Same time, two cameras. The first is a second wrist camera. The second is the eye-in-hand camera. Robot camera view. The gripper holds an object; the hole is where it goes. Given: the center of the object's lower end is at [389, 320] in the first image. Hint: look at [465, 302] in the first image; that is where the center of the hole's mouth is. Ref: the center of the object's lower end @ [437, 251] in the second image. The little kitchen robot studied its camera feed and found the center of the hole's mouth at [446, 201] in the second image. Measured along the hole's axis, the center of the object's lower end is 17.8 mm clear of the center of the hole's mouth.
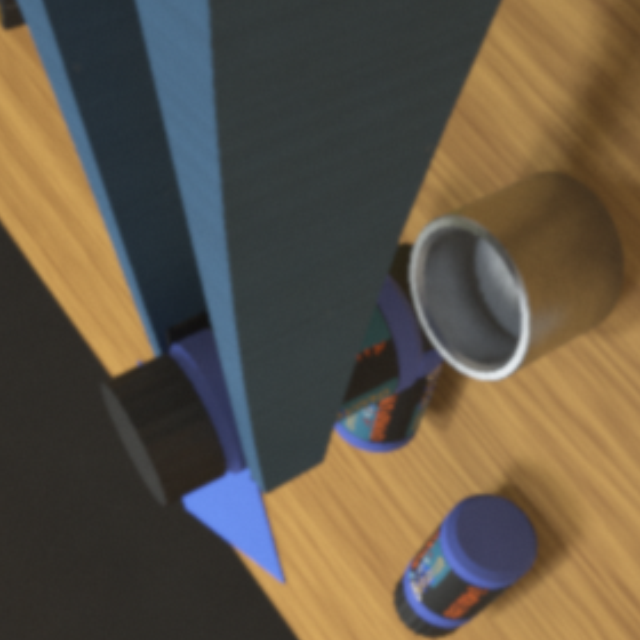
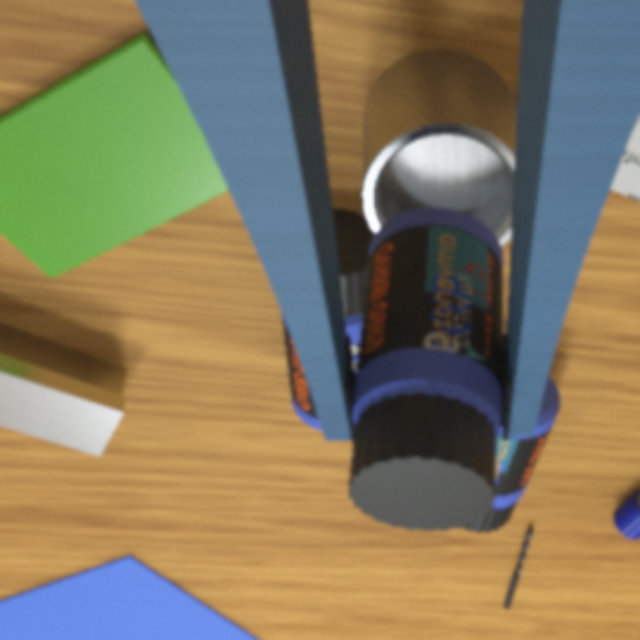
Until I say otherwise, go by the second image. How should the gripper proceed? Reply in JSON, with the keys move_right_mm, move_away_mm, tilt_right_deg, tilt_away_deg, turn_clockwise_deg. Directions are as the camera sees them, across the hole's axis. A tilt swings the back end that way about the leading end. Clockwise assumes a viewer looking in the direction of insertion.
{"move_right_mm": 2.3, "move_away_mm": 2.5, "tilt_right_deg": 6, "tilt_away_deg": -6, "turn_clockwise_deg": 0}
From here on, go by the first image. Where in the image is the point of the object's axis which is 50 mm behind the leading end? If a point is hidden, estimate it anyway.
[148, 438]
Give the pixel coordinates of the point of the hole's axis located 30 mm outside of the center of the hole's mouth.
[344, 364]
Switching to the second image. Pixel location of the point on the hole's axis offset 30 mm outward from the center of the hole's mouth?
[454, 306]
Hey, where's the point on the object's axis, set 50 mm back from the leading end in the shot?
[422, 481]
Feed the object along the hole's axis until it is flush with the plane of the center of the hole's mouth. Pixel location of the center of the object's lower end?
[433, 191]
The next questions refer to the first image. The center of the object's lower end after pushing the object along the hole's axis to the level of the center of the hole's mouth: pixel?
[460, 285]
